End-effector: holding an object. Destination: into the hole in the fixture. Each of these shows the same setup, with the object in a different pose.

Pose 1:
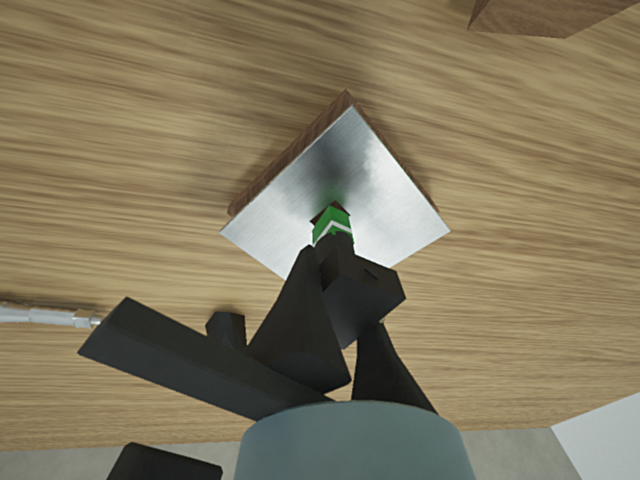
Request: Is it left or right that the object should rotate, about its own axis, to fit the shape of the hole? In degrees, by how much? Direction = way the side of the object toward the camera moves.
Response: 17 degrees right
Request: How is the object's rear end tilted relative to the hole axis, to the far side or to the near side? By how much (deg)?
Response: 4 degrees to the far side
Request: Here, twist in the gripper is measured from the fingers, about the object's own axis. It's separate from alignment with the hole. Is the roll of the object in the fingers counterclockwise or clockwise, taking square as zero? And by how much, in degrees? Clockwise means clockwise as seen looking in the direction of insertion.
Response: 17 degrees counterclockwise

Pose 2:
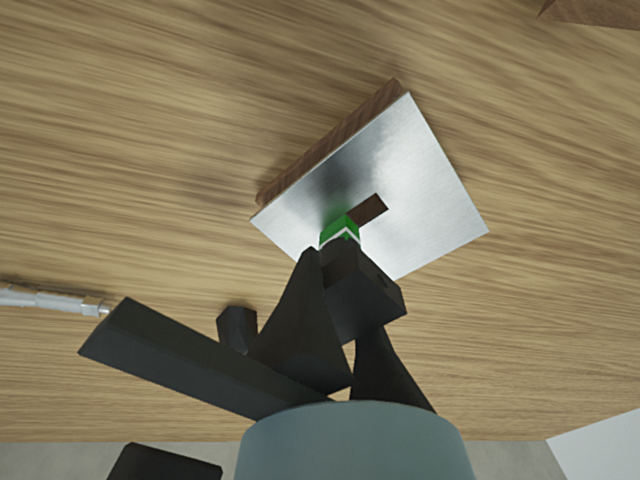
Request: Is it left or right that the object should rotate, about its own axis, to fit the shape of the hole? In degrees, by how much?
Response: 3 degrees right
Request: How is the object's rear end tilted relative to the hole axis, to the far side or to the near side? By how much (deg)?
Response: 2 degrees to the near side
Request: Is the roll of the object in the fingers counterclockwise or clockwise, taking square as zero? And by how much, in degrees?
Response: 0 degrees

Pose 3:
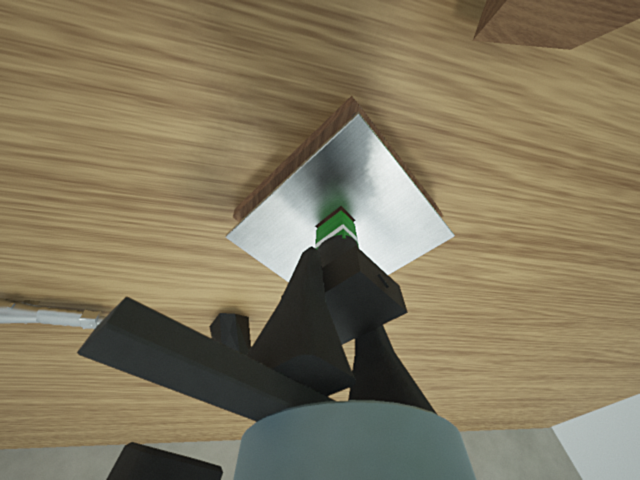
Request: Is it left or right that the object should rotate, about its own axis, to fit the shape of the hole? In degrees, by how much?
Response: 0 degrees
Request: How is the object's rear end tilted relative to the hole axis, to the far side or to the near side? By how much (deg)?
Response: 0 degrees
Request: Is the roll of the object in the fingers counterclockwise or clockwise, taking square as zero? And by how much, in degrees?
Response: 0 degrees
